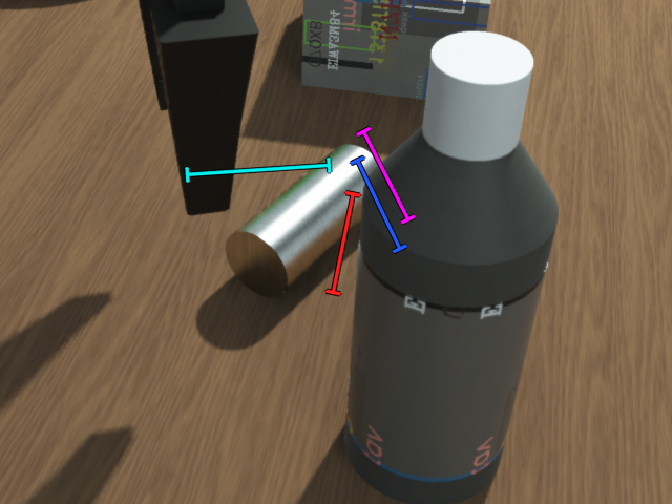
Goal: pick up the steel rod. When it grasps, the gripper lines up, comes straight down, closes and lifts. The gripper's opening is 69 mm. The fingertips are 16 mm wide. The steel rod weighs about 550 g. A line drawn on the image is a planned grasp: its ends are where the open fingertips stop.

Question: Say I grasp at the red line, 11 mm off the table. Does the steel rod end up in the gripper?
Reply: No.
